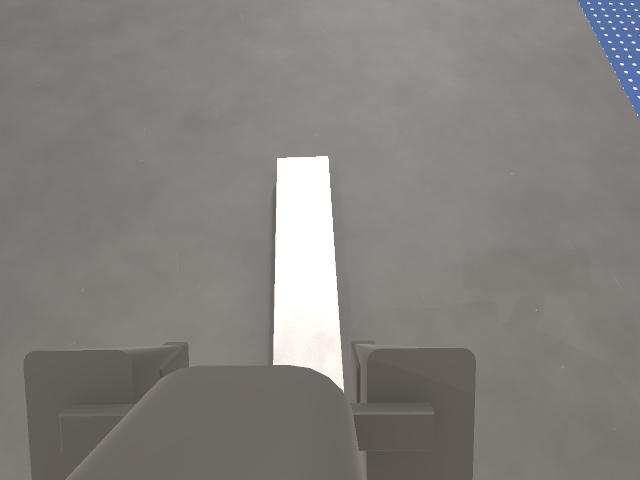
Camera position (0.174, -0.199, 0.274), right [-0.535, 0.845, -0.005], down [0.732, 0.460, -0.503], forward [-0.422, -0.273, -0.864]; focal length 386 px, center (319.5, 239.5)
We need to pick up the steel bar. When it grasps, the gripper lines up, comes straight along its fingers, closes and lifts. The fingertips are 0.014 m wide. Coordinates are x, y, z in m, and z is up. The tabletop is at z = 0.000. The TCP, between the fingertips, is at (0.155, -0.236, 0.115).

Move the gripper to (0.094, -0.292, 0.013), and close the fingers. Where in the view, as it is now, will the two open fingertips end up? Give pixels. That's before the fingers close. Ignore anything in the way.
(229, 280) and (317, 279)

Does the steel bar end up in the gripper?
No
